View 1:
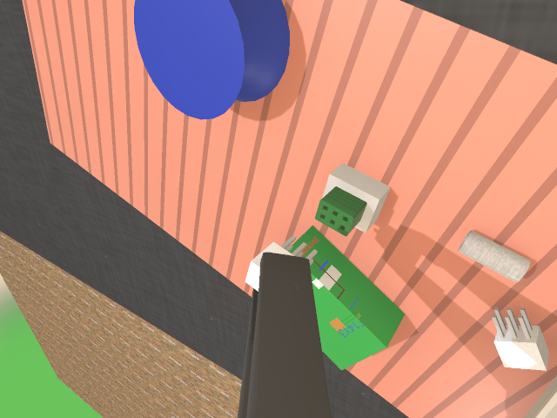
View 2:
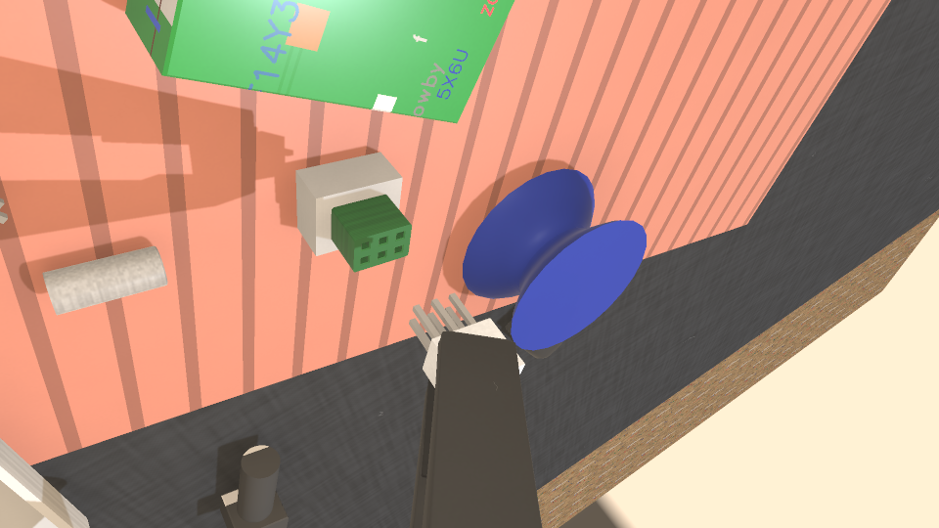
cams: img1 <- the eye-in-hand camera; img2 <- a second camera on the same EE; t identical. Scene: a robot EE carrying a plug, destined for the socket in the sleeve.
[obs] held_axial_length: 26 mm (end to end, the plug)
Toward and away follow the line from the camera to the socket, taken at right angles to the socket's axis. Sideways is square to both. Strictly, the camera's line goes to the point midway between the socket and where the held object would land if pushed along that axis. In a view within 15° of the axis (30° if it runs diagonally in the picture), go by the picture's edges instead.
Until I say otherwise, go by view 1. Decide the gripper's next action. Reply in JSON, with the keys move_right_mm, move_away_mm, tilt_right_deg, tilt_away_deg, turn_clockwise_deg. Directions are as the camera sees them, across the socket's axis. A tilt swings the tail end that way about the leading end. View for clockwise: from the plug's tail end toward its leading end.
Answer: {"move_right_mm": 0.0, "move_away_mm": -1.0, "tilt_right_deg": 1, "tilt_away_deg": 3, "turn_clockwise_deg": -3}
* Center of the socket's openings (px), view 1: (333, 218)
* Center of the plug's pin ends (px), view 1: (302, 248)
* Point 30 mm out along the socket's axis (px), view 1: (296, 255)
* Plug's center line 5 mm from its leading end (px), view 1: (296, 255)
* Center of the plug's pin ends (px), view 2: (431, 308)
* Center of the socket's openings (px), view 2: (382, 248)
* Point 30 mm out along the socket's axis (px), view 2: (441, 326)
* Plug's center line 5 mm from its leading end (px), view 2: (442, 323)
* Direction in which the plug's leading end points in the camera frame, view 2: [-0.53, -0.68, 0.51]
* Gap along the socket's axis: 24.5 mm
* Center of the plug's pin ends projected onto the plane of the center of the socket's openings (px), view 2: (384, 245)
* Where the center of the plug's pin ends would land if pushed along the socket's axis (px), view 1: (332, 219)
